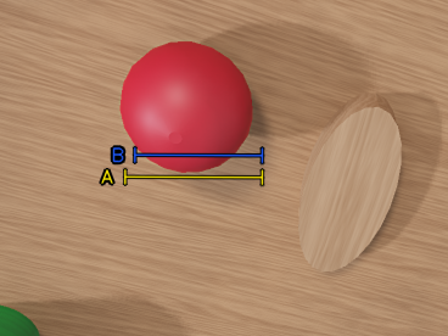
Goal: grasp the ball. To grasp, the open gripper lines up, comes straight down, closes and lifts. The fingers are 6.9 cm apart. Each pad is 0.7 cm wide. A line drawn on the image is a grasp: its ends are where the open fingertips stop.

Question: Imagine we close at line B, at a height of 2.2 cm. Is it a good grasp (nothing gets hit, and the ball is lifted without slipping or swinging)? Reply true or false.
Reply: false
